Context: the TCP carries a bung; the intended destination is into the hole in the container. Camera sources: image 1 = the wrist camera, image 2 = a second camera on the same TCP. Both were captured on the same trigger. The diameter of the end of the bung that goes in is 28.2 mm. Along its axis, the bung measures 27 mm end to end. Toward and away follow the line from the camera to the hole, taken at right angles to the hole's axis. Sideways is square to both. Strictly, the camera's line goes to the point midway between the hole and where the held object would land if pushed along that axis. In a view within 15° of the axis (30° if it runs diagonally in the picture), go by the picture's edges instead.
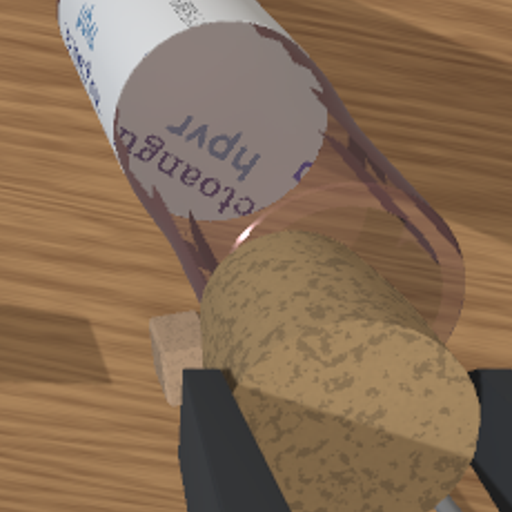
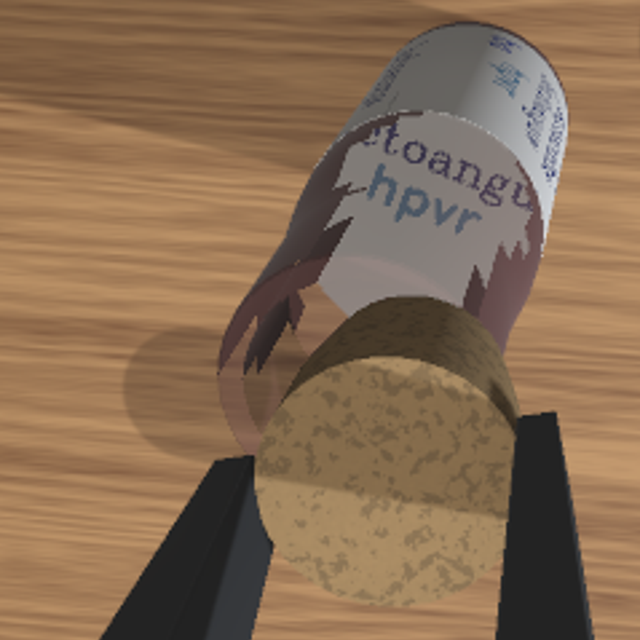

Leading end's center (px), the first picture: [287, 309]
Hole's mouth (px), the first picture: [340, 299]
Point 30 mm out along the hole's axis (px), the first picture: [432, 435]
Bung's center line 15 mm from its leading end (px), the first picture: [319, 372]
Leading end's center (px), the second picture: [413, 384]
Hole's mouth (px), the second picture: [353, 385]
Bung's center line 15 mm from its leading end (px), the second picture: [401, 436]
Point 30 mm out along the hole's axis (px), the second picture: [304, 497]
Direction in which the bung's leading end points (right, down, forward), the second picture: [0.00, -0.24, 0.97]
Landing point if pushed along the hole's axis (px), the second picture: [415, 377]
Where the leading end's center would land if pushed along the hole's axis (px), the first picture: [282, 300]

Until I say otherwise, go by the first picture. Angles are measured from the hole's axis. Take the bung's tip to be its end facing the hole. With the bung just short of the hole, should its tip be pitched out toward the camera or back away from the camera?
Out toward the camera

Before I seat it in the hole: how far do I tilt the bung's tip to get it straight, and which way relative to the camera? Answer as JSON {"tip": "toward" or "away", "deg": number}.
{"tip": "toward", "deg": 1.7}

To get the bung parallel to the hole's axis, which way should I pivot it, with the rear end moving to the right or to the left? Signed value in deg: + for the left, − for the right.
-2.5

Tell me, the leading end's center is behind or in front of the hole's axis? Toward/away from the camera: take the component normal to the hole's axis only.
In front

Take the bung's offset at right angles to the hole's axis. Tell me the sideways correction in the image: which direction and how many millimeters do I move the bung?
Right, 6.7 mm

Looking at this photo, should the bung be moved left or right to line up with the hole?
It should be moved right.
